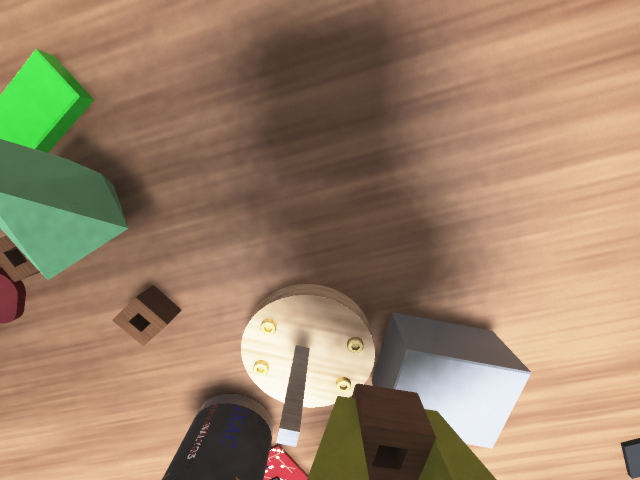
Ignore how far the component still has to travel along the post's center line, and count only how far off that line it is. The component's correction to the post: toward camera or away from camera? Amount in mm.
Away from camera, 14 mm.
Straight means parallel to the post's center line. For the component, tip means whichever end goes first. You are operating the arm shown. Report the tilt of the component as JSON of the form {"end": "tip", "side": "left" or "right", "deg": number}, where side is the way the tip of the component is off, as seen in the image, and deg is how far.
{"end": "tip", "side": "left", "deg": 2}
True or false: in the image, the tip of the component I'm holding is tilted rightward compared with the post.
False
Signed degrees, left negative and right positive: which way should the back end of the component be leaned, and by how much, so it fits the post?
-2°
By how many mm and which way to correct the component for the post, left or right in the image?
26 mm left
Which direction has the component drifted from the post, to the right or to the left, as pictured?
It has drifted to the right.
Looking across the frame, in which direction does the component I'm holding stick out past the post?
To the right.
